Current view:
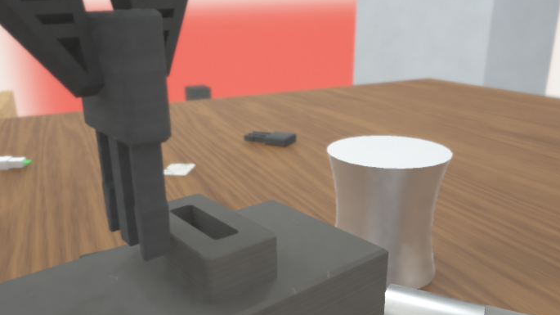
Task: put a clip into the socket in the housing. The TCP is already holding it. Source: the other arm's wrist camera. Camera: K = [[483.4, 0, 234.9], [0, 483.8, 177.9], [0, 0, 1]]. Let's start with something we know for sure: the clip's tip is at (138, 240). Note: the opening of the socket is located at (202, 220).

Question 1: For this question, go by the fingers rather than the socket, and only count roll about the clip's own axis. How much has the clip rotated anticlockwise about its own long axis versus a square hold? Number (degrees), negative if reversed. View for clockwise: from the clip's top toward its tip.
1
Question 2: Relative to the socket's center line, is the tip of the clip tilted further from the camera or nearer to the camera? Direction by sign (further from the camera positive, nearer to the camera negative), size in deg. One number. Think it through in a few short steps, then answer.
Tip at (138, 240)
30 mm back along its center line: (122, 104)
If it were straight, that would be at (123, 103)
The difference has a component of 0.5 px nearer to the camera
At about 0.91 px/mm, that's 0.5 / 0.91 = 0.5 mm
Its top leans asin(0.5 / 30) = 1° that way, so its tip points further from the camera
Final answer: 1
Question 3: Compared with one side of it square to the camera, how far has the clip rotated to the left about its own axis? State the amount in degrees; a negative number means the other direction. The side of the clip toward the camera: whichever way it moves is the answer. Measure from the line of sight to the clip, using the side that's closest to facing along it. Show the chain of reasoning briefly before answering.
Across its tip, its midline runs from (125, 244) to (151, 236)
Square to the camera, that would run from (124, 242) to (152, 238)
So it's rolled about 22° to the right
Final answer: -22
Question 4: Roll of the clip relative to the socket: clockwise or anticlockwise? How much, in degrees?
Anticlockwise, 1°
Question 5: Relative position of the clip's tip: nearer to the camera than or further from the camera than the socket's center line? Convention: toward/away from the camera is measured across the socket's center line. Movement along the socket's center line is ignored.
Nearer
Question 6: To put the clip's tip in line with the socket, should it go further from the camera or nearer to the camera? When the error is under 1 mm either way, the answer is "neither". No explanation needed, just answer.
Further
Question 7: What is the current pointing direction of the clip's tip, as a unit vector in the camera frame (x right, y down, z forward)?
[0.04, 0.94, 0.34]
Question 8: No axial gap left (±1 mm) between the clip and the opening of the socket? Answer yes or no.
Yes
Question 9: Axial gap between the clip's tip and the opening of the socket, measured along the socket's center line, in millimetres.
0.7 mm
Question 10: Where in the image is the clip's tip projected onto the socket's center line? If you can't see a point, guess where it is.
(202, 218)
